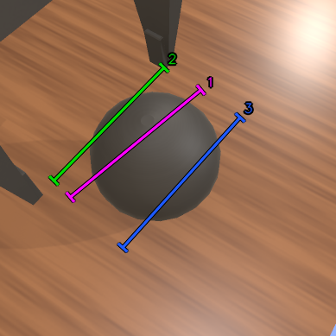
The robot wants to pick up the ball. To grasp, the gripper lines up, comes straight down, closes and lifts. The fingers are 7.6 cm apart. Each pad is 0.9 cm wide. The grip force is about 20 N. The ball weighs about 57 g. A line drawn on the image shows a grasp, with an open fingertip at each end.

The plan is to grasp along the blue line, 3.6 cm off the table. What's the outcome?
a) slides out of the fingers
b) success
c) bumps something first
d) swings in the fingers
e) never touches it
a
